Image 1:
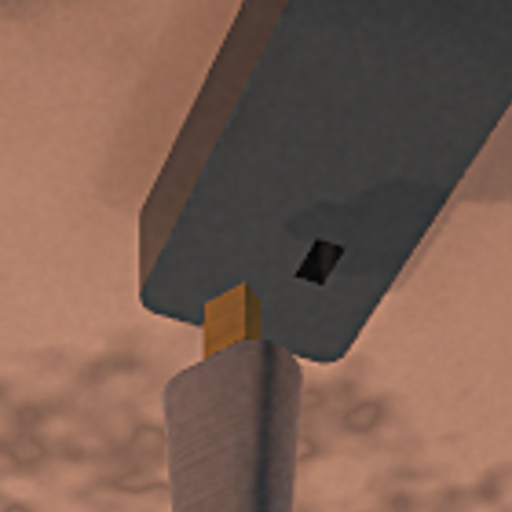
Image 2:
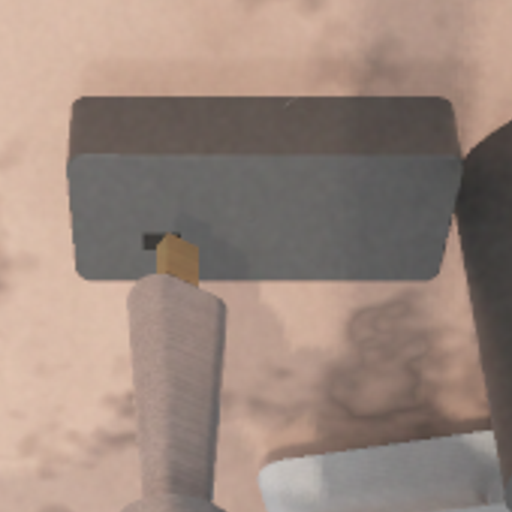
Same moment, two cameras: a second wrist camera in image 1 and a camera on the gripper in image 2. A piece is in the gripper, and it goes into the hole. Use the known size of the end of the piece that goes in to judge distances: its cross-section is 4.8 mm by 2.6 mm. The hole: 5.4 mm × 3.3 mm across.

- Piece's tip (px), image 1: [232, 301]
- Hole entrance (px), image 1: [319, 262]
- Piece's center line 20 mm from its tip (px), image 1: [232, 454]
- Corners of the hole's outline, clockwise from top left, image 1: [317, 238], [346, 247], [322, 285], [294, 276]
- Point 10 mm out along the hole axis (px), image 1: [326, 330]
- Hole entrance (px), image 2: [161, 241]
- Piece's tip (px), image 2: [177, 245]
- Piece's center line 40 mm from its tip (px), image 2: [177, 482]
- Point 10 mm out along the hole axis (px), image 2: [161, 291]
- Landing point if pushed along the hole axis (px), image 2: [177, 180]
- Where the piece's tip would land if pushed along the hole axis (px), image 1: [228, 212]
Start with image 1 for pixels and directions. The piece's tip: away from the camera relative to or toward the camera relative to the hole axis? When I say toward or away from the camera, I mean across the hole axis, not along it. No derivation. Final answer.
Toward
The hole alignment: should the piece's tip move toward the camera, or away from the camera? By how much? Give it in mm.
Away, 7.3 mm
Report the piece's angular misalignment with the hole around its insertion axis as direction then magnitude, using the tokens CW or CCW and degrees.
CW 31
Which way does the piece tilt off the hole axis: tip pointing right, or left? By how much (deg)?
Right, 2°
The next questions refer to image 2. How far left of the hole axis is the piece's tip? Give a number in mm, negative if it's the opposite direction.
-2.2
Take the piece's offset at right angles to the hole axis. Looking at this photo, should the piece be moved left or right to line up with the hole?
It should be moved left.
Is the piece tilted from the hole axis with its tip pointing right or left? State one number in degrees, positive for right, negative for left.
0
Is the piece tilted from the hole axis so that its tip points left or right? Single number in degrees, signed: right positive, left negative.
0
